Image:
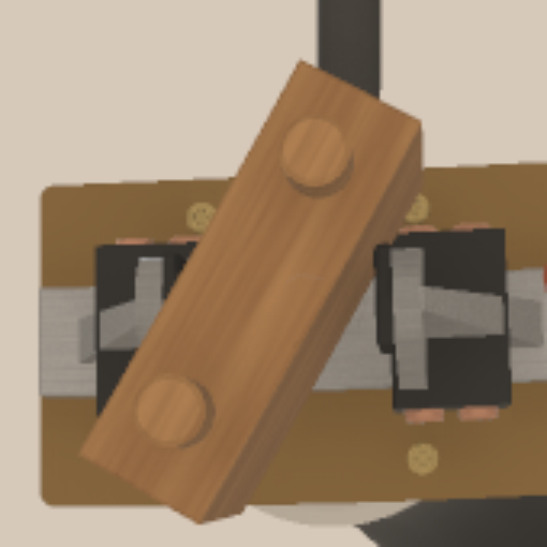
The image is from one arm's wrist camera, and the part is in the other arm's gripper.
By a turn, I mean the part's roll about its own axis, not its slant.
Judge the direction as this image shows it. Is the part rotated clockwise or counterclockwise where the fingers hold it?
Clockwise
